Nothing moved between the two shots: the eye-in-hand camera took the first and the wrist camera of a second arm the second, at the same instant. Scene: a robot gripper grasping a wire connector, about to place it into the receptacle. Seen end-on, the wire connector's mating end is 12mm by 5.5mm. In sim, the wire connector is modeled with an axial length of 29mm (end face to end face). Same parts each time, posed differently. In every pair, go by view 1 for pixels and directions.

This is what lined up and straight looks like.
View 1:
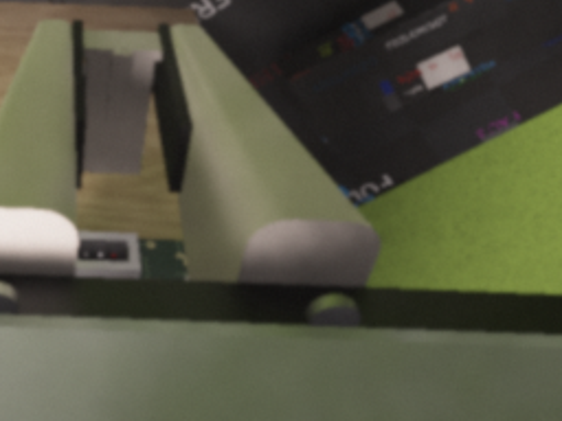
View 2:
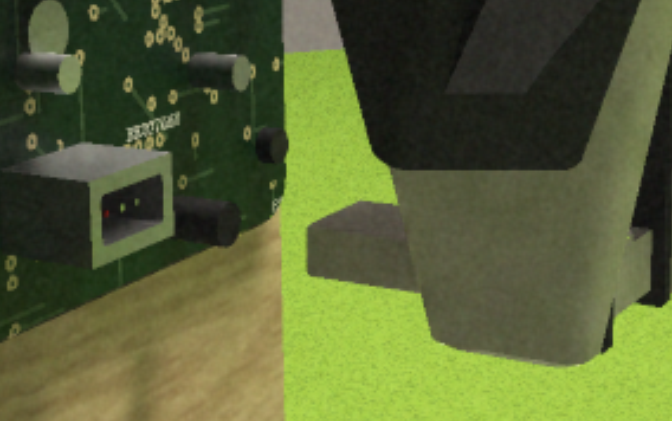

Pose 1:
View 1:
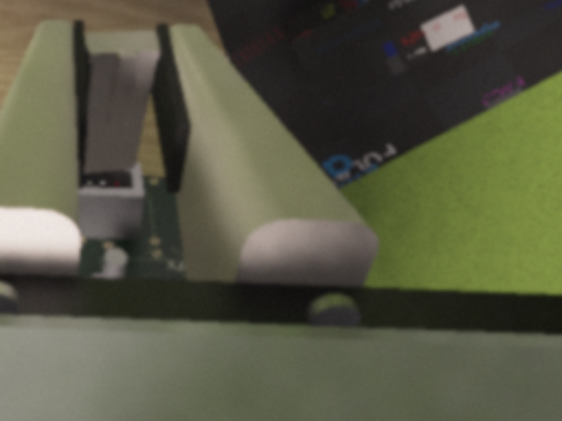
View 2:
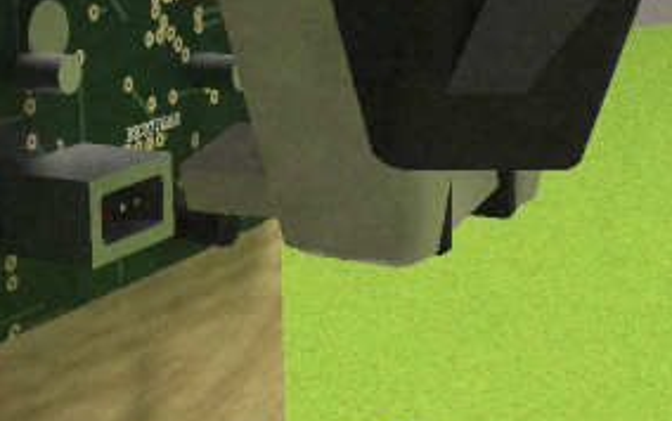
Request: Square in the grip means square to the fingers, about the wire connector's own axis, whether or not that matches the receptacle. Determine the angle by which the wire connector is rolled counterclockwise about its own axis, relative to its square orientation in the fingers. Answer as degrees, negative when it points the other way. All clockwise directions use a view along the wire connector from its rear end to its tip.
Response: 13
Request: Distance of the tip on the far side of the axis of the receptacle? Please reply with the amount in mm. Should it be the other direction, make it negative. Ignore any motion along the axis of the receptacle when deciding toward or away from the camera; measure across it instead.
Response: -6.0
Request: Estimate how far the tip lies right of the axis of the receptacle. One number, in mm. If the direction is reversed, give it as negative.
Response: -0.5
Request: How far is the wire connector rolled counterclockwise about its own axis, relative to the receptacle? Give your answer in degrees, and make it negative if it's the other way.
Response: 13
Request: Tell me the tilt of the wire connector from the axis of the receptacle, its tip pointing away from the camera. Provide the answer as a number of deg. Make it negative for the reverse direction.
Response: 2
